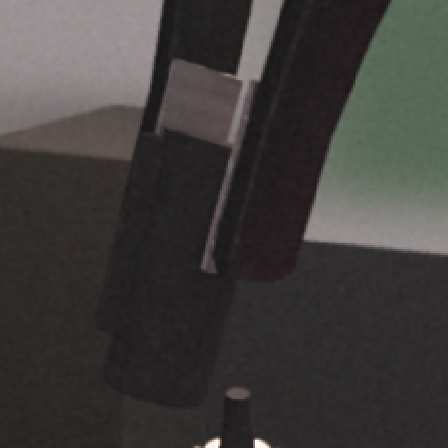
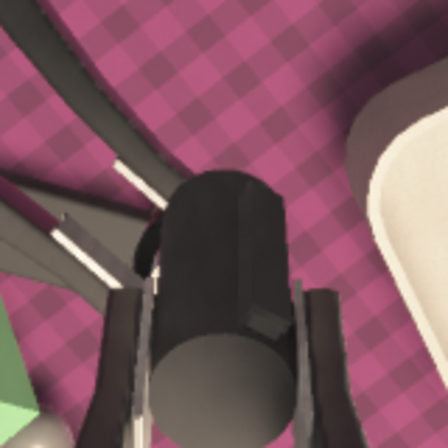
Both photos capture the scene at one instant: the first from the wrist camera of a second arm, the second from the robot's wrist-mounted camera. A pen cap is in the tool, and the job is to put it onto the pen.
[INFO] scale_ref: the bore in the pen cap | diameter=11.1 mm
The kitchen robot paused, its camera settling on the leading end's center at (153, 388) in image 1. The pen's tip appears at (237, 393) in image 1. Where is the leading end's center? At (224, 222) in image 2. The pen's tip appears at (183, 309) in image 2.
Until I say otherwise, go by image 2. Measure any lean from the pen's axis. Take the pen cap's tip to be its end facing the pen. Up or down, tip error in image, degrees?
Up 21°
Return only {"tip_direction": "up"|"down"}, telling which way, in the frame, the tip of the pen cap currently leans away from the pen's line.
{"tip_direction": "up"}
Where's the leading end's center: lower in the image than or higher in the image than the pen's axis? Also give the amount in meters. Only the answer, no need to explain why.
0.0099 m higher
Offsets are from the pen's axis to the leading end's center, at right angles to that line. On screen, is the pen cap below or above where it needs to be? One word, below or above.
above
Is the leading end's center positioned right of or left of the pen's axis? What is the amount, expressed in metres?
0.0045 m right
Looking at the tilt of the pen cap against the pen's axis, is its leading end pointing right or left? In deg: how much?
1 deg left
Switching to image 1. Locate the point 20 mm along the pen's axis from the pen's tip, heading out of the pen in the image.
(239, 247)
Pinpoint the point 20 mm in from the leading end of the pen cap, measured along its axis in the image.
(194, 232)
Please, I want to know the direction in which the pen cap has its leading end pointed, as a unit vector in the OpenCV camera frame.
[-0.26, 0.95, 0.19]
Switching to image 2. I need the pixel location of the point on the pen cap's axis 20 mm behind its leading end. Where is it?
(223, 326)
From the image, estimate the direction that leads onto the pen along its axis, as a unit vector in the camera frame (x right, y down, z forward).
[0.04, -0.06, 1.00]
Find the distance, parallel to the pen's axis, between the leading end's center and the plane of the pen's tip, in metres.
0.0024 m
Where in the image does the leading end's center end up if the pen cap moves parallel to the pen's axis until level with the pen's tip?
(224, 219)
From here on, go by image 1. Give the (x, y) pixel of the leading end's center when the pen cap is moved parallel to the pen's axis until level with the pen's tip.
(153, 405)
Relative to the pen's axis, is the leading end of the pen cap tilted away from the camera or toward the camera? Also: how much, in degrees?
14 deg toward
